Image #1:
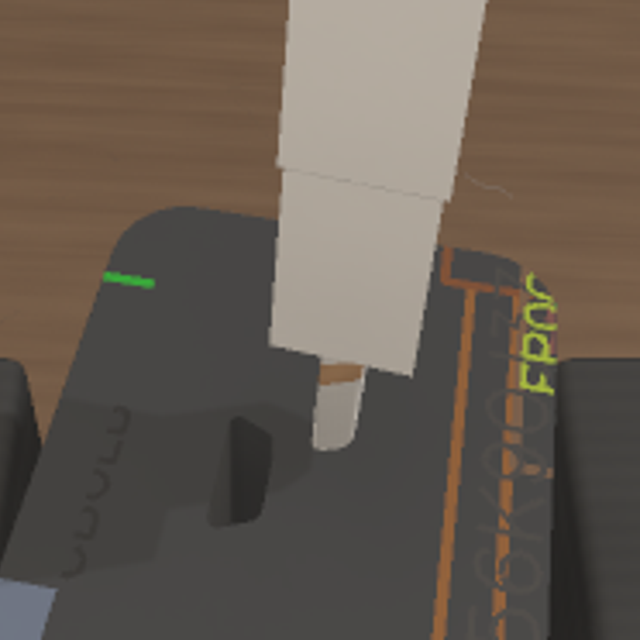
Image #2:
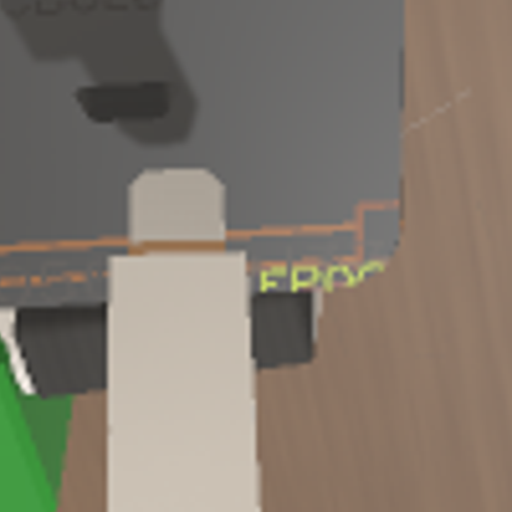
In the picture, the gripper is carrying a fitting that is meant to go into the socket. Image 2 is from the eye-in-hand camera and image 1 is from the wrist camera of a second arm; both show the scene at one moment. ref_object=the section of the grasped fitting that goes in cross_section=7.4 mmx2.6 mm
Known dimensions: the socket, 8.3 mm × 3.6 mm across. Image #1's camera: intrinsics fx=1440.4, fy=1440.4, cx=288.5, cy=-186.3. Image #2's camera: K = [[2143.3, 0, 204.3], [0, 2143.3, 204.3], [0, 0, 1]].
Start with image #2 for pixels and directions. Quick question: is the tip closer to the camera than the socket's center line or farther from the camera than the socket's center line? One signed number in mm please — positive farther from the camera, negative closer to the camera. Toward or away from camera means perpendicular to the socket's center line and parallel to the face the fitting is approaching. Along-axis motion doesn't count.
+5.9
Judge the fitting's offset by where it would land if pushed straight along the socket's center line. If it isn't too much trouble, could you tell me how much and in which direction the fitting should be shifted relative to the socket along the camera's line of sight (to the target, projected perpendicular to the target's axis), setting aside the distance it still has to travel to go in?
5.9 mm toward the camera
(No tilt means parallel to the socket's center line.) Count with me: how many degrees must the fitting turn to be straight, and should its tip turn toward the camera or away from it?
2 degrees, away from the camera.
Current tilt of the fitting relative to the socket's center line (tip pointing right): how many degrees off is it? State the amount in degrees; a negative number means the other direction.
+1
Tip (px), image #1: (338, 420)
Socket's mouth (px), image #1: (243, 473)
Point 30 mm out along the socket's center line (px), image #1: (244, 166)
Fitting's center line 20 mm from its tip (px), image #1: (362, 232)
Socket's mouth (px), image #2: (127, 102)
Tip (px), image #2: (175, 178)
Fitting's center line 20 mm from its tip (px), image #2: (179, 350)
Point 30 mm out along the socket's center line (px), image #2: (137, 350)
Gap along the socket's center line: 2.6 mm
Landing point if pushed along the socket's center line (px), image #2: (174, 159)
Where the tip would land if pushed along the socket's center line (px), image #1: (336, 443)
